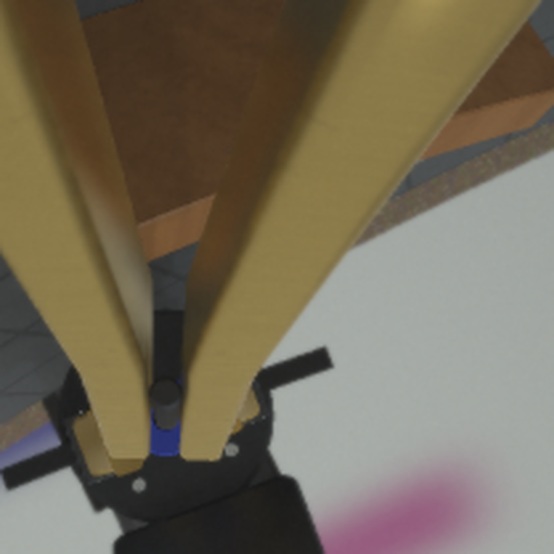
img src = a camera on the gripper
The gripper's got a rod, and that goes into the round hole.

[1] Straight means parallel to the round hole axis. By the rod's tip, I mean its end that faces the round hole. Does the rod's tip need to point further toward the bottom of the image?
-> No

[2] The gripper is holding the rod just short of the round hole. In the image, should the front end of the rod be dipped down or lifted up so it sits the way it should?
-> up

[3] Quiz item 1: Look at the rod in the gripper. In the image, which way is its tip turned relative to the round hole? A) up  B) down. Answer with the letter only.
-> B
